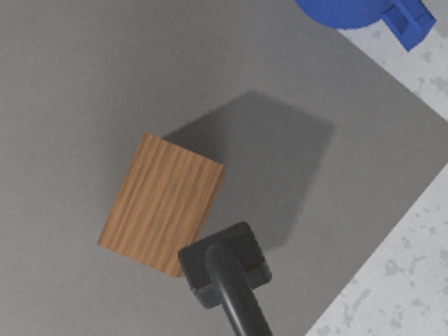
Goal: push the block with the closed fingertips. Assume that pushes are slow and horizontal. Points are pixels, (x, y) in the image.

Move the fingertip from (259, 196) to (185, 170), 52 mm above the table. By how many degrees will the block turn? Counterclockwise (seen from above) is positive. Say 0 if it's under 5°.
30
